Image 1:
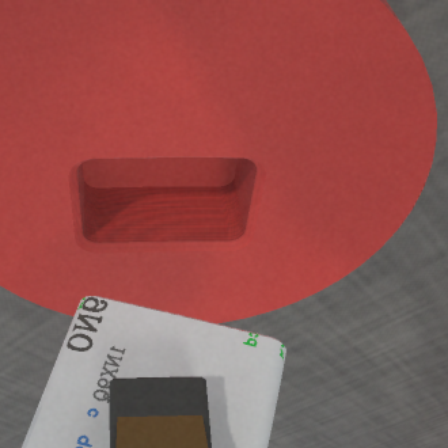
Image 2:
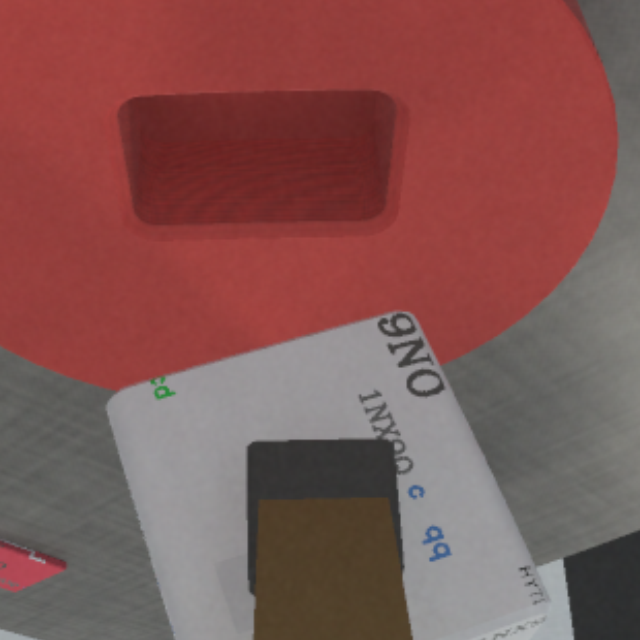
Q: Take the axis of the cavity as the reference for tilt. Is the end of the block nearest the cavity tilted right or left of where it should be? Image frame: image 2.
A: left
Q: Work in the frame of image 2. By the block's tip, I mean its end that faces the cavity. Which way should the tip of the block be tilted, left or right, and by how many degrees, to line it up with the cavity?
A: Right, 17 degrees
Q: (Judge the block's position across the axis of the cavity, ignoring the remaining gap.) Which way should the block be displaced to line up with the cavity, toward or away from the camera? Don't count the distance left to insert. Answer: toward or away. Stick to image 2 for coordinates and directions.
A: toward
